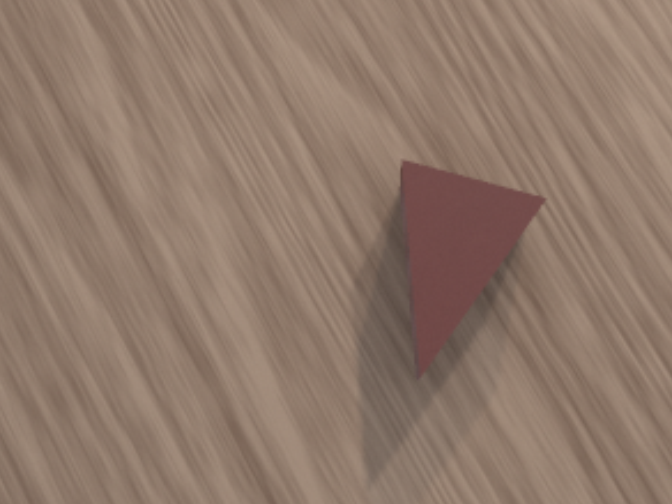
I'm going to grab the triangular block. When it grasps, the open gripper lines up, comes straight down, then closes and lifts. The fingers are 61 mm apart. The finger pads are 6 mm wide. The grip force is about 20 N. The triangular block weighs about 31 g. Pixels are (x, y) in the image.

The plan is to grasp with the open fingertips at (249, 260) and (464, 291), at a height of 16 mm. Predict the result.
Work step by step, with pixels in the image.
Way in: a finger hits the triangular block at (470, 273).
Answer: A finger hits the triangular block on the way in.
